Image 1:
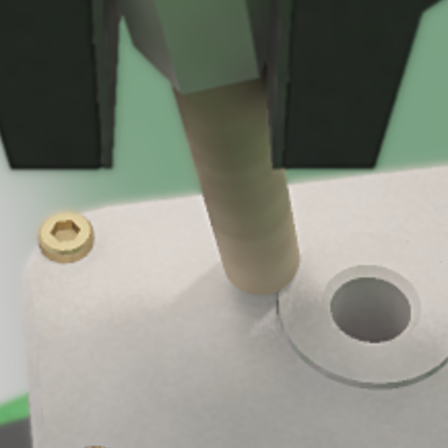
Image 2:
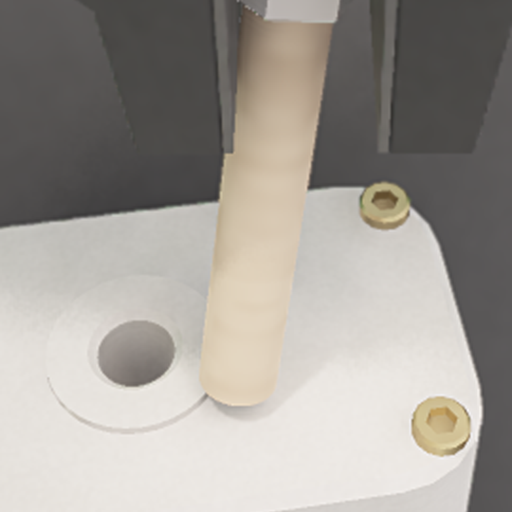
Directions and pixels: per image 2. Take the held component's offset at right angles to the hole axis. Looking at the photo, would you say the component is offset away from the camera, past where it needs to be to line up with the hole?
No

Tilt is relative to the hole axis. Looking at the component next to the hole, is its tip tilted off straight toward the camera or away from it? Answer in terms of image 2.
Its tip is tilted off toward the camera.

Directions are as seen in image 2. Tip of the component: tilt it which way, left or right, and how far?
10° to the right

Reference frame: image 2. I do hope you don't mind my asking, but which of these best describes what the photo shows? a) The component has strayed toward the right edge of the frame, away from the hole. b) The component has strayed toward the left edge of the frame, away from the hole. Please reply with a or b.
a

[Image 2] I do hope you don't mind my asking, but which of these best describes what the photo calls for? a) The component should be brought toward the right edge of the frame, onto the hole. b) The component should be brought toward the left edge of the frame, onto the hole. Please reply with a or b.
b

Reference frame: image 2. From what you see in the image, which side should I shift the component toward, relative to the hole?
The left
